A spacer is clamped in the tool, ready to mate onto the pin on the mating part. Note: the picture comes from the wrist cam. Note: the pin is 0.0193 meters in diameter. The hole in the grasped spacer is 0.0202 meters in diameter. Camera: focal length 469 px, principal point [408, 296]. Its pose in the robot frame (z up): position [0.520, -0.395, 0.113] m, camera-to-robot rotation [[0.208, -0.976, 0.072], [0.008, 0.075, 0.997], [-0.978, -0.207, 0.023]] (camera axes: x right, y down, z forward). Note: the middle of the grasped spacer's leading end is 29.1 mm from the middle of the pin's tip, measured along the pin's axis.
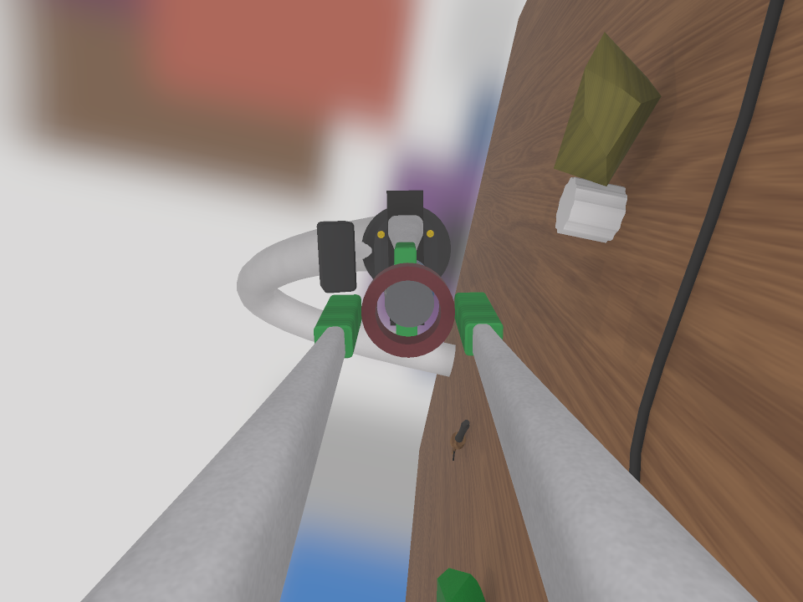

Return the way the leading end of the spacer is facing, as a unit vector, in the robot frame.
[0.27, 0.96, 0.07]
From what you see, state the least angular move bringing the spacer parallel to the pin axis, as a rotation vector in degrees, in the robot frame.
[0, 0, 0]
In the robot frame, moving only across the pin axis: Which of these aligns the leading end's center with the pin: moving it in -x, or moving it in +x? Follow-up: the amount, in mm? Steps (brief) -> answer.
Move right ≈ 0.7 mm, along [0.21, 0.01, -0.98]
Move down in the image ≈ 5.4 mm, along [-0.94, 0.27, -0.20]
x: 0.7 × 0.21 + 5.4 × -0.94 = -4.9 mm
Final answer: -x, 4.9 mm
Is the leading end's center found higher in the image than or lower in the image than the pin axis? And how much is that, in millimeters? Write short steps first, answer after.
Leading end at [408, 306], pin at [409, 303]
Gap along the axis ≈ 29.1 mm
Pushed straight on, it lands at [407, 289]
Its miss has a component of 13.5 px up in the image
Scale that way ≈ 2.53 px/mm
Offset = 13.5 / 2.53 = 5.3 mm
Final answer: Higher, 5.3 mm
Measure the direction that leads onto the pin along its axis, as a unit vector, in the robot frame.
[0.27, 0.96, 0.07]
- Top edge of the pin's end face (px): [409, 279]
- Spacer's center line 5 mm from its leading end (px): [408, 310]
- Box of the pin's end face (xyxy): [384, 279, 434, 327]
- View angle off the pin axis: 12 degrees
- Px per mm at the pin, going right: 2.6
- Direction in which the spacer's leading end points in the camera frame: [-0.01, -0.20, 0.98]
